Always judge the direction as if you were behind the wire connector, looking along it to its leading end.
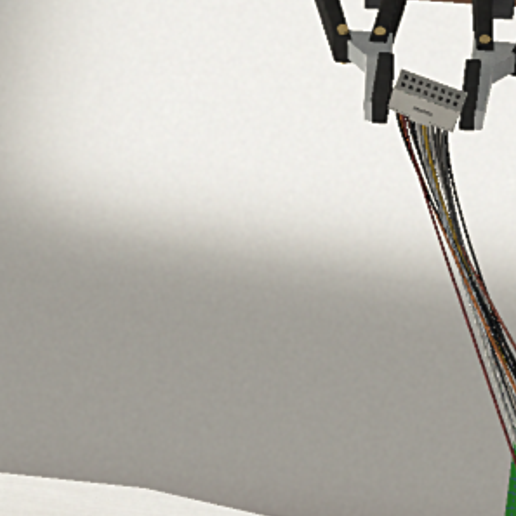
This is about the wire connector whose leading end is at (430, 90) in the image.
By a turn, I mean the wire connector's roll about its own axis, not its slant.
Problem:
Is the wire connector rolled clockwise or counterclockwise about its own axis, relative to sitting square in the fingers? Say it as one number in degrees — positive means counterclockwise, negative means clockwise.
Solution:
14
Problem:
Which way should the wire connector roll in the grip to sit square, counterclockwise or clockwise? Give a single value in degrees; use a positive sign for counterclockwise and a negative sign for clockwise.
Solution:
-14
